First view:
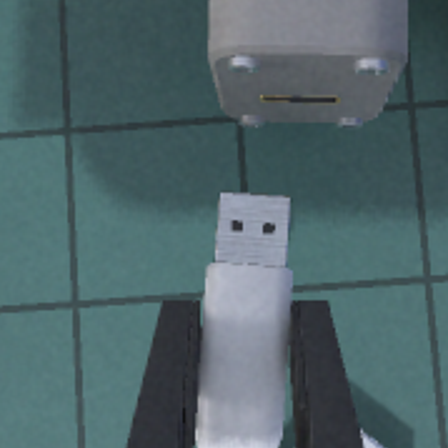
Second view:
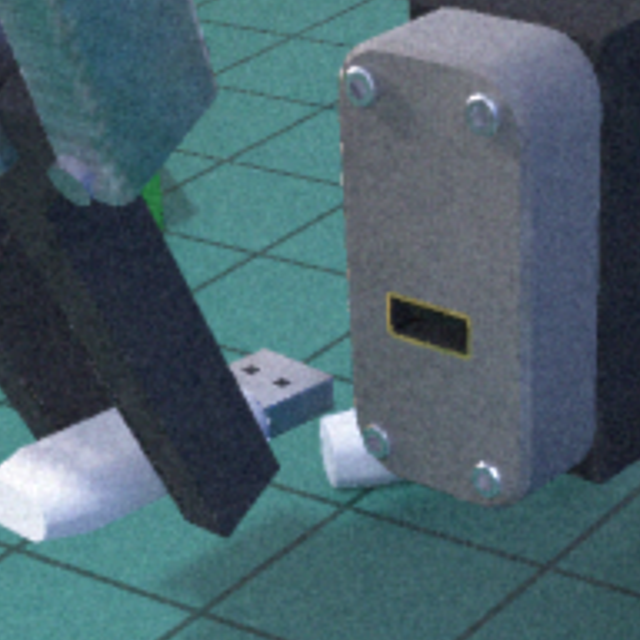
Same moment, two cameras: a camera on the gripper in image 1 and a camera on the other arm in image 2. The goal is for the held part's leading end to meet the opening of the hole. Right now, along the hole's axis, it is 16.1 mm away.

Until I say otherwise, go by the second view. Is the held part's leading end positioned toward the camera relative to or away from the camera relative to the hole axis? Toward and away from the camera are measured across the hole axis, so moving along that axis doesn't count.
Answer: away

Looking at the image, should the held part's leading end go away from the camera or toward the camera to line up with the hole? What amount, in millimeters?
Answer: 7.4 mm toward

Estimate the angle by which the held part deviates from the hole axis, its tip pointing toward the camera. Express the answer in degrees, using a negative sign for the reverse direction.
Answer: +1

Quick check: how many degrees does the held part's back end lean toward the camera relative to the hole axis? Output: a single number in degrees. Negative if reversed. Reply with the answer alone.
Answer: -1

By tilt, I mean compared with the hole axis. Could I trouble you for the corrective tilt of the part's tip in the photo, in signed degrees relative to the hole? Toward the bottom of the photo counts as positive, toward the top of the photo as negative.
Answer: -3°

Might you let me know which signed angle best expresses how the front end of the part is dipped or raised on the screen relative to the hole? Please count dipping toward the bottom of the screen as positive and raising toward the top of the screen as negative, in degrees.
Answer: +3°
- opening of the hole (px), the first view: (300, 99)
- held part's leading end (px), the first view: (255, 195)
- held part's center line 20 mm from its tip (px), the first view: (246, 314)
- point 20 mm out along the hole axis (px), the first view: (298, 217)
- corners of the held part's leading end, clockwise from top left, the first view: (219, 190), (291, 196), (290, 199), (220, 194)
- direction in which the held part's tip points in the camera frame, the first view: [0.07, -0.98, 0.19]
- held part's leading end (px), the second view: (300, 378)
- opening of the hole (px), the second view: (428, 325)
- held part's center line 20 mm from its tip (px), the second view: (179, 433)
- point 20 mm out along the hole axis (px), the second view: (322, 384)
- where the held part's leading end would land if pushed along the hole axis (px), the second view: (385, 331)
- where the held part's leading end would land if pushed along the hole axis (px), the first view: (257, 101)

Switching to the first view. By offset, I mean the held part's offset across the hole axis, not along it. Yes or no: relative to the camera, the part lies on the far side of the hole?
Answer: Yes

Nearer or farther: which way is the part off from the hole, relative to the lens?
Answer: Farther
